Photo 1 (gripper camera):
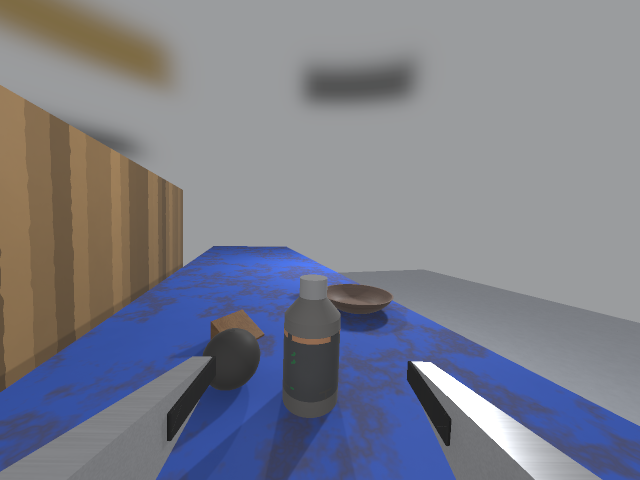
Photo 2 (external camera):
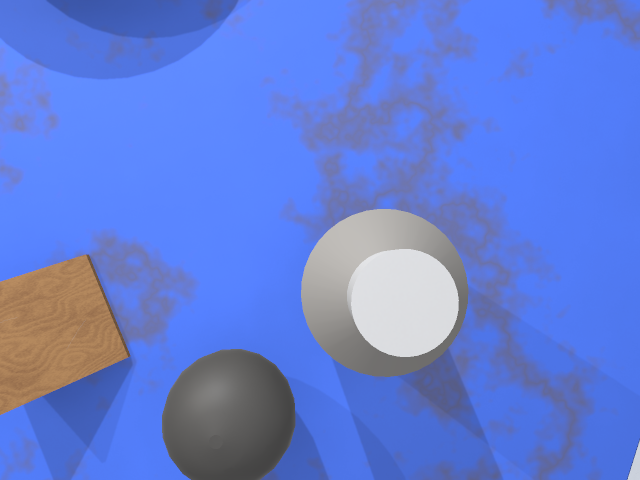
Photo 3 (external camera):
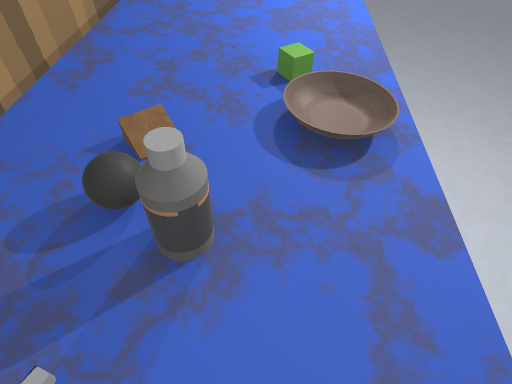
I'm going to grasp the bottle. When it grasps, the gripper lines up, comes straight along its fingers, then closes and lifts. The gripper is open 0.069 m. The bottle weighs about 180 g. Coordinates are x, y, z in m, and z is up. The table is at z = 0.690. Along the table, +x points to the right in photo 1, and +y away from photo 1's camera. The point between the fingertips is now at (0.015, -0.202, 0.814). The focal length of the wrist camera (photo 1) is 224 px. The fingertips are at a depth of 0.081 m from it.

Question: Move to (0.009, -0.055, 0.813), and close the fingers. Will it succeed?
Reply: Yes.
